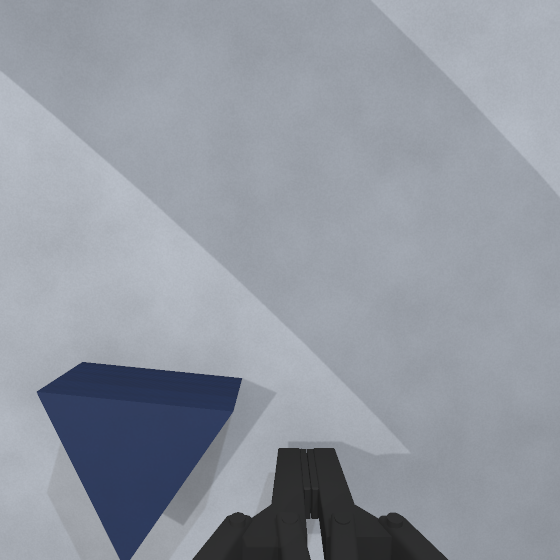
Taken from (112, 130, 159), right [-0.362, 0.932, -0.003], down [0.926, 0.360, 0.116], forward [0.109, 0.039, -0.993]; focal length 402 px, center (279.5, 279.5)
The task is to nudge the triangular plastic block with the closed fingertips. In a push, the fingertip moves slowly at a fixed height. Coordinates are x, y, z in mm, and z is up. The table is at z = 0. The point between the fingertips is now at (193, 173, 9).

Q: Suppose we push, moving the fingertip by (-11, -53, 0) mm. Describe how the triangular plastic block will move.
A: It slides, and turns counterclockwise by about 40° (seen from above).

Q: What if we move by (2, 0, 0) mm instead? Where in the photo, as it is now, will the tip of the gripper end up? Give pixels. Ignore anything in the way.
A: (304, 466)

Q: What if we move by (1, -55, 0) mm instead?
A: (174, 416)

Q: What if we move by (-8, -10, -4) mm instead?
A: (290, 430)
